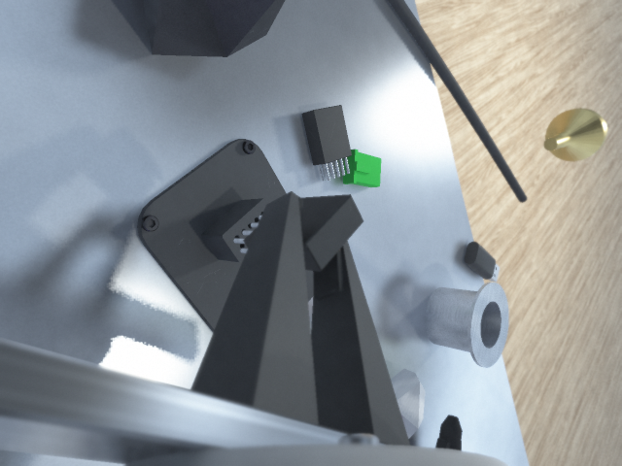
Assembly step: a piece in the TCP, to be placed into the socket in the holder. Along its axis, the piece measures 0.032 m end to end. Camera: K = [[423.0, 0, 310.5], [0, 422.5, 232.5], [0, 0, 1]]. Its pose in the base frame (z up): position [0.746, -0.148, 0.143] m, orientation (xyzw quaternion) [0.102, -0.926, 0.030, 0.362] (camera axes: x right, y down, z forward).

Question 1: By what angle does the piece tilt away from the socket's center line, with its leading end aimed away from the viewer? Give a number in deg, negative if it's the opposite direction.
0.0
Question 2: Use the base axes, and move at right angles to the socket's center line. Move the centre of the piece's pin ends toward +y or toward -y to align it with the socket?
-y
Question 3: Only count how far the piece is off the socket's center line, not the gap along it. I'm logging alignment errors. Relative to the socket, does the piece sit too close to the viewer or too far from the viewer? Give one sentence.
It sits too close to the viewer.
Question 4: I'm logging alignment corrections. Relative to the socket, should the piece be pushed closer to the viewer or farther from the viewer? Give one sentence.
It should be pushed farther from the viewer.
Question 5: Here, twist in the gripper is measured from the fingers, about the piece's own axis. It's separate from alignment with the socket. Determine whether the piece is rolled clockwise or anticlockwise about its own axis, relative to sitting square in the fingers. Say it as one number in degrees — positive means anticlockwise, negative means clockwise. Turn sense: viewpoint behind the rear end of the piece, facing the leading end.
-24.6
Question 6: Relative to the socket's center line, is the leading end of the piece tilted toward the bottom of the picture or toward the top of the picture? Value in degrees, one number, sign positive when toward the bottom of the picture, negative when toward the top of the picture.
0.0
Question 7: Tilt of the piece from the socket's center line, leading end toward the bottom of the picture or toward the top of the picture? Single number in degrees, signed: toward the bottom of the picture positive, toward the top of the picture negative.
0.0
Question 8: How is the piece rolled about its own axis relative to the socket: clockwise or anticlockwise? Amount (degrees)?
0.0°
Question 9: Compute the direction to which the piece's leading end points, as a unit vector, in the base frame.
[0.00, 0.00, -1.00]
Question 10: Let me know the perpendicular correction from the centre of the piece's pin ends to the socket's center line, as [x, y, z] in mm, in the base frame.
[-17.6, -3.6, 0.0]
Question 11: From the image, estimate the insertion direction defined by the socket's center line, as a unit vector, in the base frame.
[0.00, 0.00, -1.00]
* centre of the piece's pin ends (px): (255, 230)
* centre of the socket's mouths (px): (252, 229)
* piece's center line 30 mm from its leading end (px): (331, 231)
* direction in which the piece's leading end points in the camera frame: [-0.68, -0.02, 0.74]
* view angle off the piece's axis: 35.3°
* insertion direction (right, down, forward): [-0.68, -0.02, 0.74]
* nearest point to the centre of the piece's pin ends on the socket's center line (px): (303, 230)
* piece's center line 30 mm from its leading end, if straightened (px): (331, 231)
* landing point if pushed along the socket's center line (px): (207, 229)
